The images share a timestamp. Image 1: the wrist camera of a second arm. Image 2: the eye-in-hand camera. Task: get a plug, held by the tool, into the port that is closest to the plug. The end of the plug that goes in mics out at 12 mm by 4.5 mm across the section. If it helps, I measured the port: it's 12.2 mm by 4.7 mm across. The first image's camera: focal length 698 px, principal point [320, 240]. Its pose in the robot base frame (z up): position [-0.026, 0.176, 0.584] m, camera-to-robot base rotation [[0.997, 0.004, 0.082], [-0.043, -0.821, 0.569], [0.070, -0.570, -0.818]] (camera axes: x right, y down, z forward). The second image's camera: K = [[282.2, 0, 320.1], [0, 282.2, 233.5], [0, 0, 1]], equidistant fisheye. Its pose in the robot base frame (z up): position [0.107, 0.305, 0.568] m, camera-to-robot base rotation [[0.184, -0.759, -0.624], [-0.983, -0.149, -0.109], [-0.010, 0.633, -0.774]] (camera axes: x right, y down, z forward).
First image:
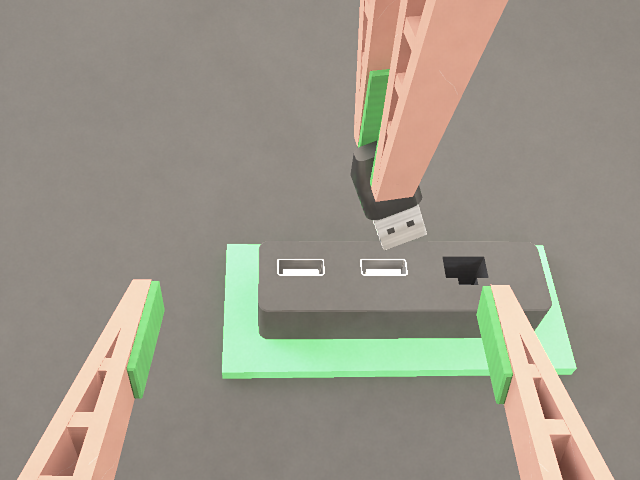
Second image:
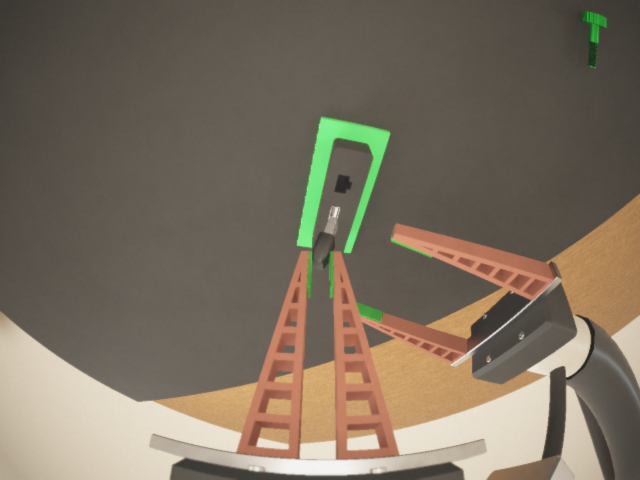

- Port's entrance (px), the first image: [383, 267]
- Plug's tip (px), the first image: [403, 238]
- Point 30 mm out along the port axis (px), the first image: [401, 200]
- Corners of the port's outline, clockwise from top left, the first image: [361, 259], [404, 260], [406, 274], [362, 274]
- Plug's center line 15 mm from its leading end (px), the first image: [389, 194]
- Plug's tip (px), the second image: [333, 222]
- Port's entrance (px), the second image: [333, 215]
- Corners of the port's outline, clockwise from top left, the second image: [332, 206], [339, 208], [335, 223], [328, 222]
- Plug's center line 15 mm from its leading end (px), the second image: [325, 243]
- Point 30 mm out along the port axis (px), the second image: [335, 247]
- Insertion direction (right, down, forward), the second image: [0.01, -0.63, 0.77]
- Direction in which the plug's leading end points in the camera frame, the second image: [0.32, -0.80, 0.50]
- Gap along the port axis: 12.5 mm
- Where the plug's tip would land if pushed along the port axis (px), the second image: [333, 210]
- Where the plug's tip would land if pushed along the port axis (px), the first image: [395, 263]
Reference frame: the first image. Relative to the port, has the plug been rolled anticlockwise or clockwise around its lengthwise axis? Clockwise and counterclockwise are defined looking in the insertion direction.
Anticlockwise
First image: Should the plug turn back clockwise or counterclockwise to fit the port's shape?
clockwise
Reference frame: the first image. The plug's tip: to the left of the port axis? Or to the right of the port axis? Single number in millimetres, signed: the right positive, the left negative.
3.0
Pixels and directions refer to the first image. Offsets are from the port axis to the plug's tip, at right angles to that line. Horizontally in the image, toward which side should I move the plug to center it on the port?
The left.
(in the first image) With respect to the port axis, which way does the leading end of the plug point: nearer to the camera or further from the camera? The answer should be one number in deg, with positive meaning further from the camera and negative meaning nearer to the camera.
-7.9
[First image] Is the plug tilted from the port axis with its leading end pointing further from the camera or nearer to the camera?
Nearer
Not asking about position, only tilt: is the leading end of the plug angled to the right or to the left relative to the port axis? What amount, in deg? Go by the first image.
24.9° right
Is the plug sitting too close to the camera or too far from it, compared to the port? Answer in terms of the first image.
Too far
